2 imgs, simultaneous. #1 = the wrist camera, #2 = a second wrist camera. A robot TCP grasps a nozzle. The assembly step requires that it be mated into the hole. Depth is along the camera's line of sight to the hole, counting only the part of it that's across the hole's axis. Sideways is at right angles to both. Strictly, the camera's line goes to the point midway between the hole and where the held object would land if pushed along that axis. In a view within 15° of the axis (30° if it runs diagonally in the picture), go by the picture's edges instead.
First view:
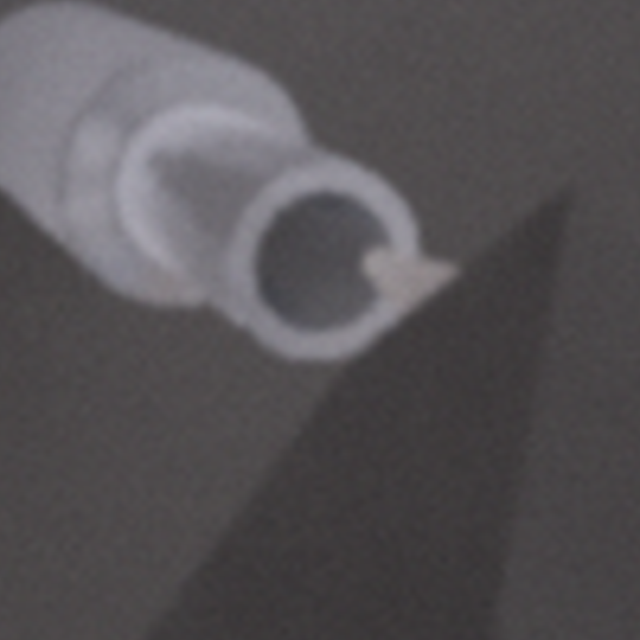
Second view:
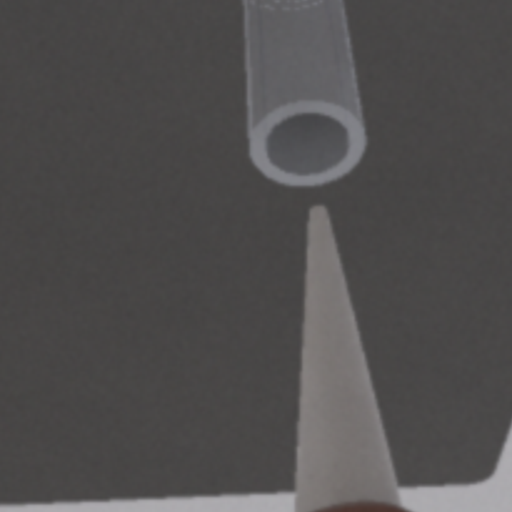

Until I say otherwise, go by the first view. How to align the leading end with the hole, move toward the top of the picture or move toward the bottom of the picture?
Down
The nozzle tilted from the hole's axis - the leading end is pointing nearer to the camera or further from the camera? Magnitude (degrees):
0°
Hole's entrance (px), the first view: (324,261)
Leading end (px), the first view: (378,262)
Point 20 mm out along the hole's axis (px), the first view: (401,308)
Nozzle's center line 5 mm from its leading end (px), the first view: (397,275)
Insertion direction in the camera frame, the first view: [-0.44, -0.02, 0.90]
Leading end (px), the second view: (318,211)
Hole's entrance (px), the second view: (307,144)
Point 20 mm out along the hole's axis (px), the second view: (319,259)
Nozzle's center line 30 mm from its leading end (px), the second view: (338,417)
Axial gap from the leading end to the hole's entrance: 10.5 mm
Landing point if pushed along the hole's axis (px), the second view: (312,155)
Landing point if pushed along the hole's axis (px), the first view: (339,240)
